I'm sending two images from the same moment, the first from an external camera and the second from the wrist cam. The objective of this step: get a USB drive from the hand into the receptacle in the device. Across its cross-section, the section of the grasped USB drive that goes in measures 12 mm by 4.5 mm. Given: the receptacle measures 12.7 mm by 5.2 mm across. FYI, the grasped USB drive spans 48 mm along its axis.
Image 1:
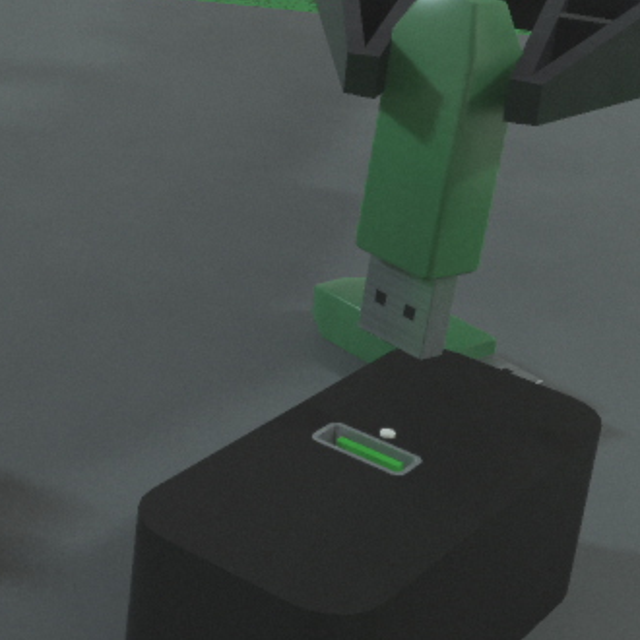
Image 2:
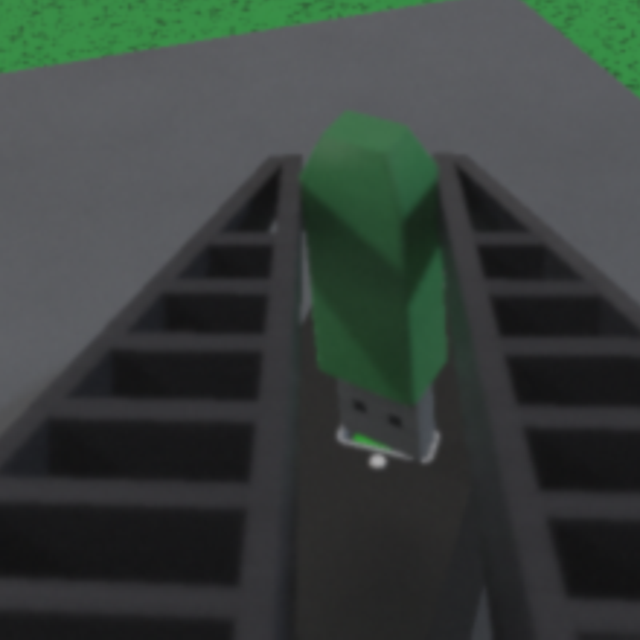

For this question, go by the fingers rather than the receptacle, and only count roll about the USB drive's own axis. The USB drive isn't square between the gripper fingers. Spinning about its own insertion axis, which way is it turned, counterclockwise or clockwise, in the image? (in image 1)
clockwise
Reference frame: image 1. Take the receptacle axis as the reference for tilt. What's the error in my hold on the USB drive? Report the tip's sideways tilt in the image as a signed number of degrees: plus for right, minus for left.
-2°
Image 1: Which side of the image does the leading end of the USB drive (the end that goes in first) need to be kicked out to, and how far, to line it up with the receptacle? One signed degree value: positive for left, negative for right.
-2°
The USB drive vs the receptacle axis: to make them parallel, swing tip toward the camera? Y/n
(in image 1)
no
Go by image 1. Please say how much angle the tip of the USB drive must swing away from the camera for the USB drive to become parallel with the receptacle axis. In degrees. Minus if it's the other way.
3
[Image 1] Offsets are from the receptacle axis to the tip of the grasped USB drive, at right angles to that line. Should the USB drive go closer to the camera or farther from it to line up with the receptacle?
Closer
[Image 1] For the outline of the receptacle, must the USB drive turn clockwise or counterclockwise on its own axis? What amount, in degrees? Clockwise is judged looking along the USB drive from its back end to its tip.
counterclockwise, 13°
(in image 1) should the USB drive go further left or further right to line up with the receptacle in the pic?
further left
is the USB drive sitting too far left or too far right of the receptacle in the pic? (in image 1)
too far right
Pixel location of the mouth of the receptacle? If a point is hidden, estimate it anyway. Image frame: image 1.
(366, 448)
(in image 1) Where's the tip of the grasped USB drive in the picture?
(398, 341)
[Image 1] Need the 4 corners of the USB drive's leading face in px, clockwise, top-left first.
(355, 326), (378, 322), (442, 356), (420, 361)
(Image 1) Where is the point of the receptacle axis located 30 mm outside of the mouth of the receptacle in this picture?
(398, 238)
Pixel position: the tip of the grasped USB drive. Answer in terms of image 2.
(387, 434)
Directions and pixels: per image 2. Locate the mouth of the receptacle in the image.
(387, 436)
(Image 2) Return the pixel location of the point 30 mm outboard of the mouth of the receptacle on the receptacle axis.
(380, 263)
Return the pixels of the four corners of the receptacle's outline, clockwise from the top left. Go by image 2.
(351, 414), (435, 433), (426, 459), (340, 438)
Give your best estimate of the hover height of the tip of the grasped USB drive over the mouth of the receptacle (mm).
11 mm
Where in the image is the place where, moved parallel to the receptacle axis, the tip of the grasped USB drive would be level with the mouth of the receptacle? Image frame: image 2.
(390, 497)
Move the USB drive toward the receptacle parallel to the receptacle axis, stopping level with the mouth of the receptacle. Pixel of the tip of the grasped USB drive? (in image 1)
(387, 412)
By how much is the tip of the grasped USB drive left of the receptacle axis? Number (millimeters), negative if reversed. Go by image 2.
0
